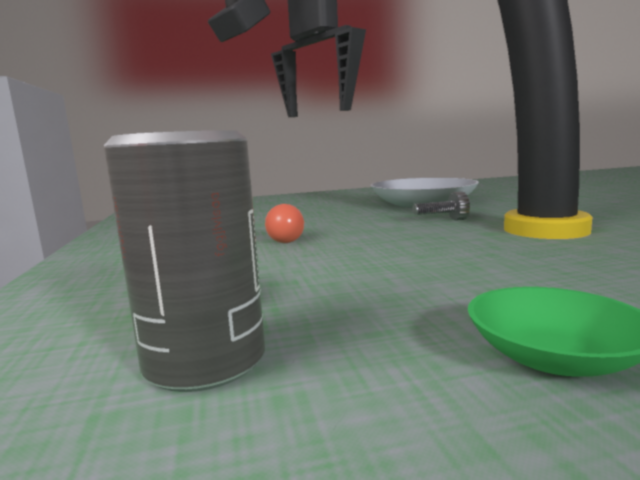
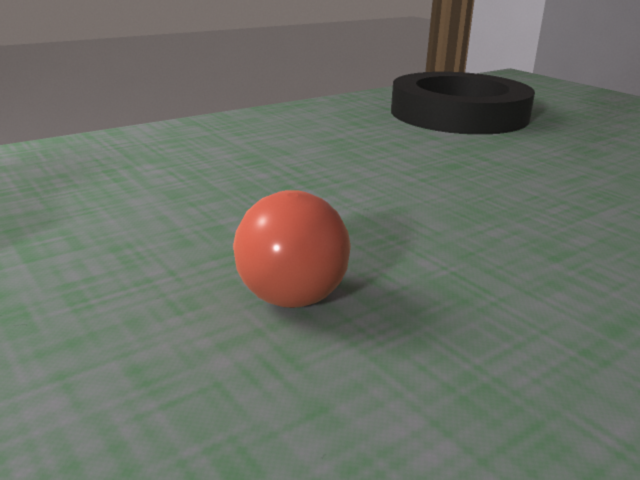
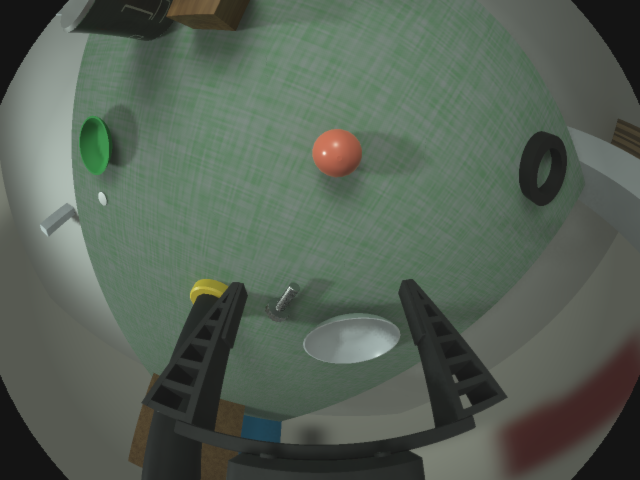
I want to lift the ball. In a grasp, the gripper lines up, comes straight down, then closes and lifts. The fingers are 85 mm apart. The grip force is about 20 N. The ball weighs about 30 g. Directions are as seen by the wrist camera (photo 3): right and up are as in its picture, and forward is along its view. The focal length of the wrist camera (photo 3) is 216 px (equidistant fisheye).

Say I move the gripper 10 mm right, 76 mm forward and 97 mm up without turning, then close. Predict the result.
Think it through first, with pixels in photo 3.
Open fingertips: (286, 163) and (378, 163)
Their height above the table: 27 mm
Way in: clear.
The fingers overlap it by 18 mm from their tips.
Width at the pads: 43 mm
Once gripped, the pads press on it about 15° from head-on.
Weight: about 30 g
Center of mass: (337, 153), 8 mm horizontally from the middle of where it's gripped
The pads can hold that.
Answer: It's held firmly, and lifts cleanly.
